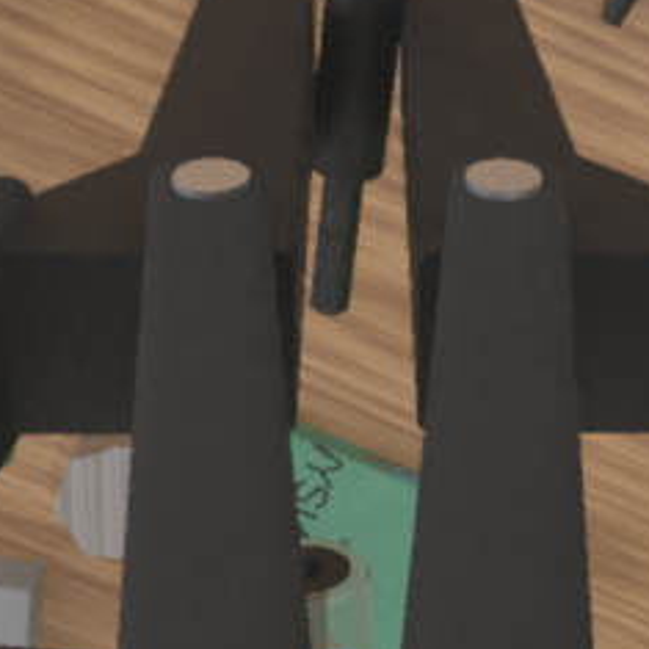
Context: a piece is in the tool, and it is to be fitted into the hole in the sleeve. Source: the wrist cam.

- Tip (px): (328, 308)
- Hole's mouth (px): (306, 568)
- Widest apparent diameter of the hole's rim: 41 px
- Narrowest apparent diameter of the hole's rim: 21 px
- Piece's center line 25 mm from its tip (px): (359, 45)
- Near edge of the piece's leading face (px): (328, 315)
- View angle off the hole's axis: 59 degrees
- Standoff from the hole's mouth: 25.9 mm
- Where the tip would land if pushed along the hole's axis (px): (330, 573)
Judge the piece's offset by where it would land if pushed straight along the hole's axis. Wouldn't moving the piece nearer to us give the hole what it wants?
No
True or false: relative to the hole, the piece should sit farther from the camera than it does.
True
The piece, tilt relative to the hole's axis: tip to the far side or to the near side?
Far side
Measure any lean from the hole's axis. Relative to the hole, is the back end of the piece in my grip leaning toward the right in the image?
Yes
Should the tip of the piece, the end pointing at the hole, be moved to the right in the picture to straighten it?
Yes
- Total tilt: 10 degrees
